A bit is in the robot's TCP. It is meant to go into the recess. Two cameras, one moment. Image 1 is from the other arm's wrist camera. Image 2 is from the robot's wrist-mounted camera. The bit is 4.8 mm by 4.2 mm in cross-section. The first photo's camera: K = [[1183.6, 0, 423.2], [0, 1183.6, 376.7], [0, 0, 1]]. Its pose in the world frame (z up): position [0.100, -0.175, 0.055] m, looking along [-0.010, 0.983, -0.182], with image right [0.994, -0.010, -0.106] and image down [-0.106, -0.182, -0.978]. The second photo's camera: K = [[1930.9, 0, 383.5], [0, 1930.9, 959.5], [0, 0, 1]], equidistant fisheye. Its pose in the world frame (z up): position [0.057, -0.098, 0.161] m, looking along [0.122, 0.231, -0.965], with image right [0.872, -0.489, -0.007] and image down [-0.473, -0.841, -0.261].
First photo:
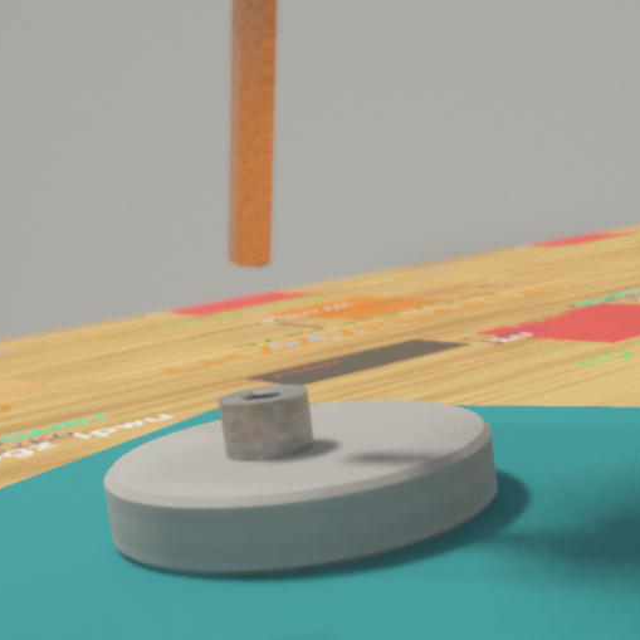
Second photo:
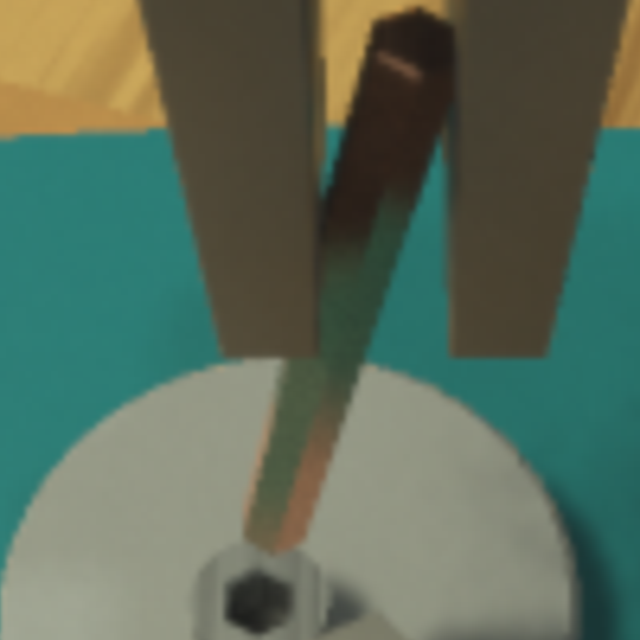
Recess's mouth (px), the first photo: (263, 394)
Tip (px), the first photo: (249, 264)
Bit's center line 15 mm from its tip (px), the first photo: (251, 129)
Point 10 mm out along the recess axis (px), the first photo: (251, 310)
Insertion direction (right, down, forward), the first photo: [0.11, 0.98, 0.18]
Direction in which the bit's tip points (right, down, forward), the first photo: [-0.06, 0.96, 0.27]
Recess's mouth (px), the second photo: (258, 600)
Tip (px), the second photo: (273, 526)
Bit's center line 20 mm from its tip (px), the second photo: (318, 371)
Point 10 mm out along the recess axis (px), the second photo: (249, 539)
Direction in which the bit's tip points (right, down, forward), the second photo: [-0.18, 0.25, 0.95]
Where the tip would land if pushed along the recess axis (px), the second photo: (285, 624)
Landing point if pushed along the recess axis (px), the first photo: (267, 398)
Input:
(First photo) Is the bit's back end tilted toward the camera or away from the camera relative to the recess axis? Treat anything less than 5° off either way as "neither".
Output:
Toward
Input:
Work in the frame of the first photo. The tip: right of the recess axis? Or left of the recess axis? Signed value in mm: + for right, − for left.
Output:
0.4
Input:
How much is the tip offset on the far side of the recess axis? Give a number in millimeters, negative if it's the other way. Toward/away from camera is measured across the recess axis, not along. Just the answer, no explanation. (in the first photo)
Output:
-2.8
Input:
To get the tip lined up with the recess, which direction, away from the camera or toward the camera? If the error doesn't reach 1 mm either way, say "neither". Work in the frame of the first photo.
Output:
Away
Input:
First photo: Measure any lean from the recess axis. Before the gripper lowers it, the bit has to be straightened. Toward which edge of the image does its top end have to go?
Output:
Left
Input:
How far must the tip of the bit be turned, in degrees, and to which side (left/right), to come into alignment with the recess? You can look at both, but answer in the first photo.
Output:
9 degrees, right
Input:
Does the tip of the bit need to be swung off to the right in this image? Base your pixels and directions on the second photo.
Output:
Yes.
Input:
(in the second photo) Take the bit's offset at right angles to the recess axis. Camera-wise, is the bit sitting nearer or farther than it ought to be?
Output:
nearer
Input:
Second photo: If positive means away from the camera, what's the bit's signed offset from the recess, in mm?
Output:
-2.3 mm
